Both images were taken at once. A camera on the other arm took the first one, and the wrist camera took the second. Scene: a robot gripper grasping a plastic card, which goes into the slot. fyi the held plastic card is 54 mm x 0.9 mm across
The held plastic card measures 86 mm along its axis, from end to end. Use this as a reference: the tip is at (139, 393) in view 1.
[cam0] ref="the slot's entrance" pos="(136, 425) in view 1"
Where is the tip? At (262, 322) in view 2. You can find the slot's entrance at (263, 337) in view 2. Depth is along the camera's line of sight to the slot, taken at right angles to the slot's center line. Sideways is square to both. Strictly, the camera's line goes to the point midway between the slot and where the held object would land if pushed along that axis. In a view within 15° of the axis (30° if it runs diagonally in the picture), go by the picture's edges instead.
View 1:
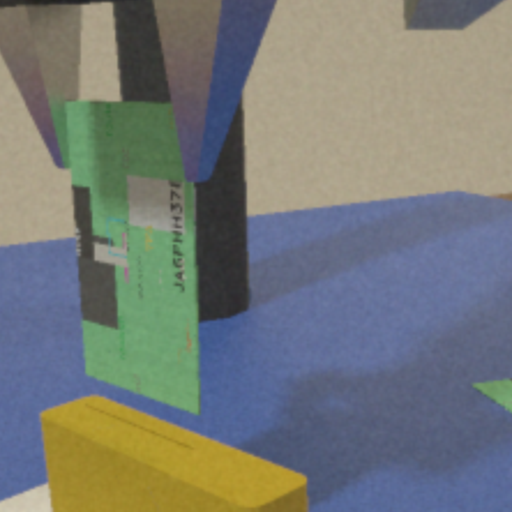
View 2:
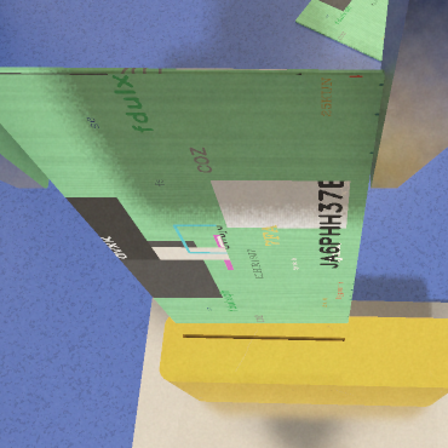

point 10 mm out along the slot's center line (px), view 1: (134, 395)
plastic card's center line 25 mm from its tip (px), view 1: (135, 315)
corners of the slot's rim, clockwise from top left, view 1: (86, 406), (89, 405), (193, 447), (190, 449)
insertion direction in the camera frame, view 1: [0.04, 0.93, 0.36]
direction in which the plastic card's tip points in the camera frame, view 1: [0.02, 0.94, 0.35]
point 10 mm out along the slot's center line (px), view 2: (259, 327)
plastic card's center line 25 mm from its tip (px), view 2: (249, 286)
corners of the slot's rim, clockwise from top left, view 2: (186, 334), (341, 337), (341, 341), (185, 337)
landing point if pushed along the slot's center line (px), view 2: (266, 332)
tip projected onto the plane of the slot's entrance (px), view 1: (142, 424)
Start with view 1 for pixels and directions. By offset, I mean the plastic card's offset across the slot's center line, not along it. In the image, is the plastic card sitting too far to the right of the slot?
Yes
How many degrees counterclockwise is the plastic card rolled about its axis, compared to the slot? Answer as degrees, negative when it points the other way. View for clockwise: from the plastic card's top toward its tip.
+1
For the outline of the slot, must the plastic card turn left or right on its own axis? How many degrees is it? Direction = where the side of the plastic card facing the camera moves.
1° left
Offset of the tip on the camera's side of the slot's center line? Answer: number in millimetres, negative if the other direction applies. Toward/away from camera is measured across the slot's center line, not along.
0
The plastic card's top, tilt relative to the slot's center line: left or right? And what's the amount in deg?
1° right
